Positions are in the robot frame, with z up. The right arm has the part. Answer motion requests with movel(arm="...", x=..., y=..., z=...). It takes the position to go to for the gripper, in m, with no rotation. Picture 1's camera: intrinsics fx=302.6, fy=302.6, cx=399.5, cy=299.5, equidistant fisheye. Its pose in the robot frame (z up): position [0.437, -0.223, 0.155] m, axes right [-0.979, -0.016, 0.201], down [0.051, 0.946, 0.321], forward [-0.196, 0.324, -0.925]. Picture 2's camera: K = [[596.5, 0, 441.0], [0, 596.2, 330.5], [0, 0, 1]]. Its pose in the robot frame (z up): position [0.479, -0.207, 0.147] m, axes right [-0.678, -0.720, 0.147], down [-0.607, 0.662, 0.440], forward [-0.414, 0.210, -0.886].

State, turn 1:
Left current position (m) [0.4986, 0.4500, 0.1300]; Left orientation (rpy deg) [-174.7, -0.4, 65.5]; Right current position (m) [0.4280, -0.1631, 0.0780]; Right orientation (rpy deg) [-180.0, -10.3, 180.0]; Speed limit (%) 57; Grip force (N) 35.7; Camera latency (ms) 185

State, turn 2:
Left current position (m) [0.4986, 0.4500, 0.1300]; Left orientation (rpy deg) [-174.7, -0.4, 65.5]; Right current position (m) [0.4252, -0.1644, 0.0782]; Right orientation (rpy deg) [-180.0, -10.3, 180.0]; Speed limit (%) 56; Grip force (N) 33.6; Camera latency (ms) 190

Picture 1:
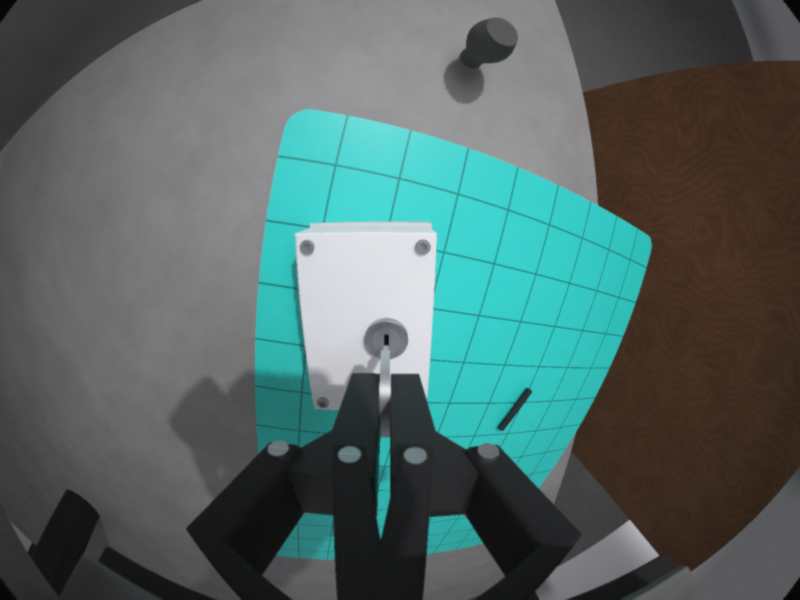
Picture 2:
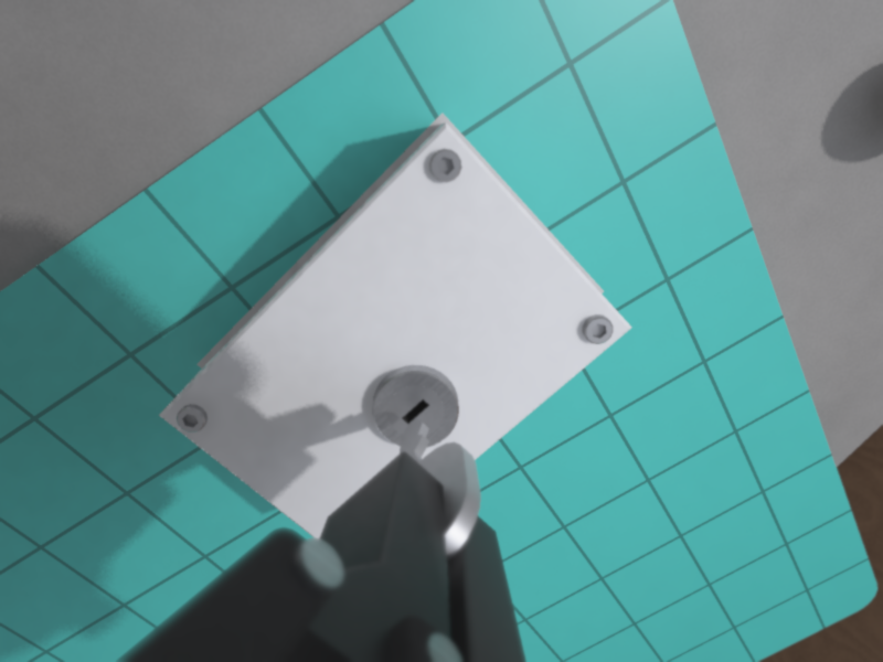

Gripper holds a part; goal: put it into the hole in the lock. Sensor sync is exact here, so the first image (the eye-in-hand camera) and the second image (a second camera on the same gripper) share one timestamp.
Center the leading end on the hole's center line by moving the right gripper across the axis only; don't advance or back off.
movel(arm="right", x=0.4252, y=-0.1644, z=0.0782)
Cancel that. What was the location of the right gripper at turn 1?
[0.4280, -0.1631, 0.0780]
